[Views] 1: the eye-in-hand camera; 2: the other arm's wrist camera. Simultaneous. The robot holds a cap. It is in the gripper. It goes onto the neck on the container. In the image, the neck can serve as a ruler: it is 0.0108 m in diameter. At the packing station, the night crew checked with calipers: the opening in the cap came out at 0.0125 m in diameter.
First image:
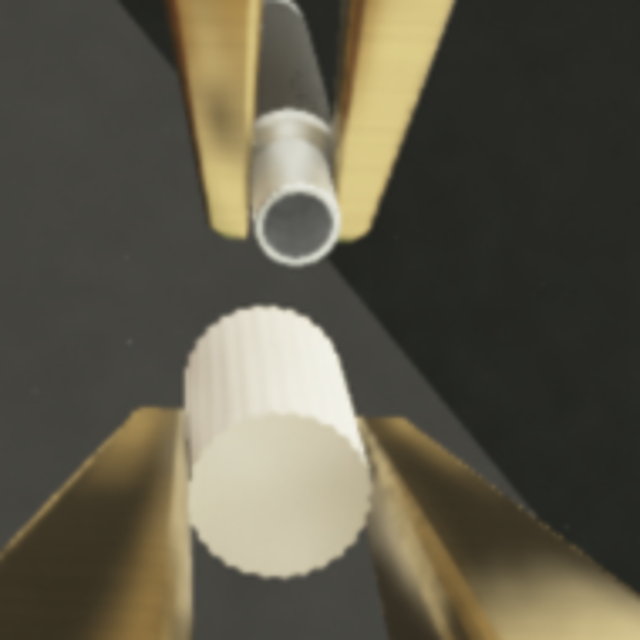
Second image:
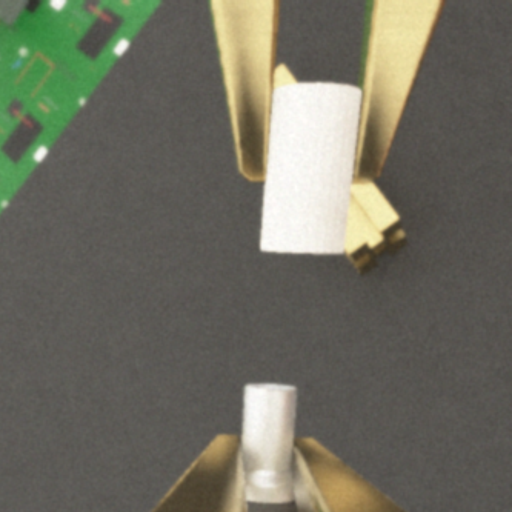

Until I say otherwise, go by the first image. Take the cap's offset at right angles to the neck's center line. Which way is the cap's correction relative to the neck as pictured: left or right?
Right
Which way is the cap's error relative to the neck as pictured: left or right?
Left
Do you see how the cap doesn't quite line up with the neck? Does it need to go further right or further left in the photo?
It needs to go further right.
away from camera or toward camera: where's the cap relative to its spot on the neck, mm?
away from camera, 5.9 mm
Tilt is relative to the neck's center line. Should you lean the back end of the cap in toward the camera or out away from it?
away
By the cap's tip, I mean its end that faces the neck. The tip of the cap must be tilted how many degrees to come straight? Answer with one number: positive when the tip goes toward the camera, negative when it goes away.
+6°
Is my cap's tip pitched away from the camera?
Yes.
